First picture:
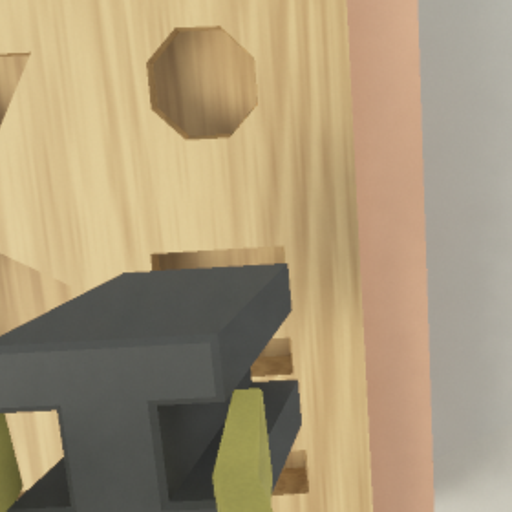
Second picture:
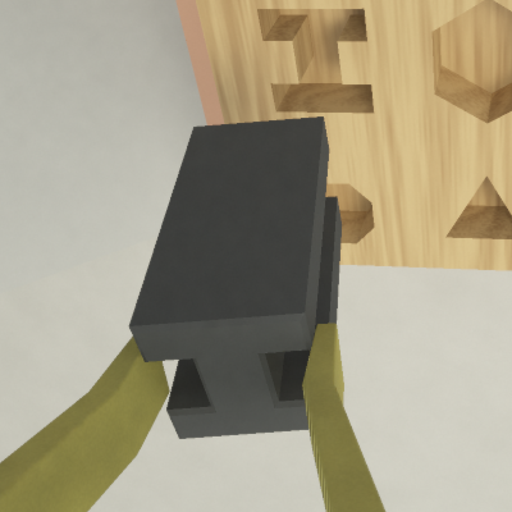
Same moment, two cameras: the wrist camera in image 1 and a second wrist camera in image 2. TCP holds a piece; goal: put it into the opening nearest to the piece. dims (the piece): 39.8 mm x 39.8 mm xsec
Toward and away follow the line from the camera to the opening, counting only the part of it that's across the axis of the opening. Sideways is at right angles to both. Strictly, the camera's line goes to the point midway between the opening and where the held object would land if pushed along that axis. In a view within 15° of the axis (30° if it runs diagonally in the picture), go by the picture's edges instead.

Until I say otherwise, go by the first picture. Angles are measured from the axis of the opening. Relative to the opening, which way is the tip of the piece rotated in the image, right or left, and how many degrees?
Right, 9 degrees
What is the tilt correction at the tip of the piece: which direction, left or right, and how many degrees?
Left, 9°
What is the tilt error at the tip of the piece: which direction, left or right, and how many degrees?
Right, 9°
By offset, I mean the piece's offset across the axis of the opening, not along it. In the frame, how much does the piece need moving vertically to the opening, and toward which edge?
6.0 mm, toward the bottom edge
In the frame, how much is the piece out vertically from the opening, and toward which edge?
6.0 mm, toward the top edge
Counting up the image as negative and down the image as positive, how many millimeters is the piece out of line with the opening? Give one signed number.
-6.0 mm
